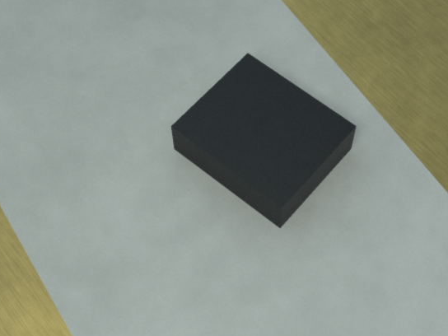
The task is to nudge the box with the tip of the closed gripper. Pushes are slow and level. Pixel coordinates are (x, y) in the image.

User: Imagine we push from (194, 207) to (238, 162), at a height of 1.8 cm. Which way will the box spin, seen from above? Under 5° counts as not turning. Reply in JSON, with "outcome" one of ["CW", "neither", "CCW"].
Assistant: {"outcome": "neither"}
